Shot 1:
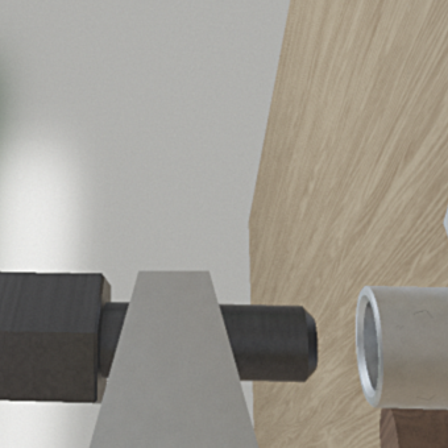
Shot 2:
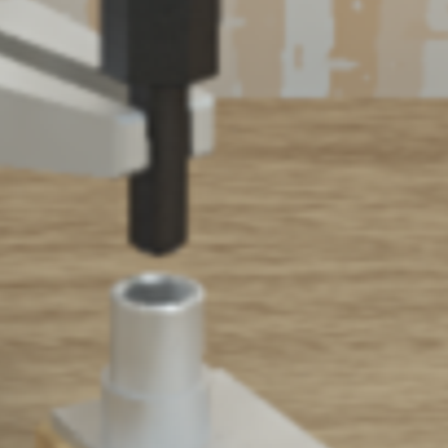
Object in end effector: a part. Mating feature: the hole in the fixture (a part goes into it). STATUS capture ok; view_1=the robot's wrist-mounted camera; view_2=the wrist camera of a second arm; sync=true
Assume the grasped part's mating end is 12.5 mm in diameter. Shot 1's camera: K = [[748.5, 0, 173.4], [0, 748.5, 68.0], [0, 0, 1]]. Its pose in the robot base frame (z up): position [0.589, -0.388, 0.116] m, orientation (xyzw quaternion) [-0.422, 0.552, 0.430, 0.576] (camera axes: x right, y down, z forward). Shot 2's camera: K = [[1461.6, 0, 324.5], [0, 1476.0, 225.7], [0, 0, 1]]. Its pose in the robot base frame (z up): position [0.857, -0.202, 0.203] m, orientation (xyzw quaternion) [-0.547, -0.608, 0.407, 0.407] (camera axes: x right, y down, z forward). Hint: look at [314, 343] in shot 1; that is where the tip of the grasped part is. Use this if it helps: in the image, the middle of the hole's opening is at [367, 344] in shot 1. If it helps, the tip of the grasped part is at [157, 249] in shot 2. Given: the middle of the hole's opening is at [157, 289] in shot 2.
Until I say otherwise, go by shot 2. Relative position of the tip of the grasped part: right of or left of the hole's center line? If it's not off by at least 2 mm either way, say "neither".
neither
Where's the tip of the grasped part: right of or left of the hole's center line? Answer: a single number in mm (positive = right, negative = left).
0.0
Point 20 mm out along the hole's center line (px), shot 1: [250, 342]
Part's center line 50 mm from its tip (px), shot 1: [25, 337]
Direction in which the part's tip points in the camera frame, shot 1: [1.00, 0.01, -0.03]
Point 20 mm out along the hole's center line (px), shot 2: [158, 197]
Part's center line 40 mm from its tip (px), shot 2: [159, 55]
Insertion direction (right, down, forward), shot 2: [-0.05, 0.94, 0.34]
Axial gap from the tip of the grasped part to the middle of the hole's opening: 9.0 mm
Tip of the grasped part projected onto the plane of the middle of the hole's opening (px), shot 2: [157, 290]
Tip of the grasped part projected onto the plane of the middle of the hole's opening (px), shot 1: [366, 344]
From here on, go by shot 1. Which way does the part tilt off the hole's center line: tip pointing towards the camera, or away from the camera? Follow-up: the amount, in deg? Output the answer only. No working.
0°
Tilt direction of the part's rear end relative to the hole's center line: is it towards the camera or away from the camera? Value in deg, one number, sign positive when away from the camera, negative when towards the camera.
0
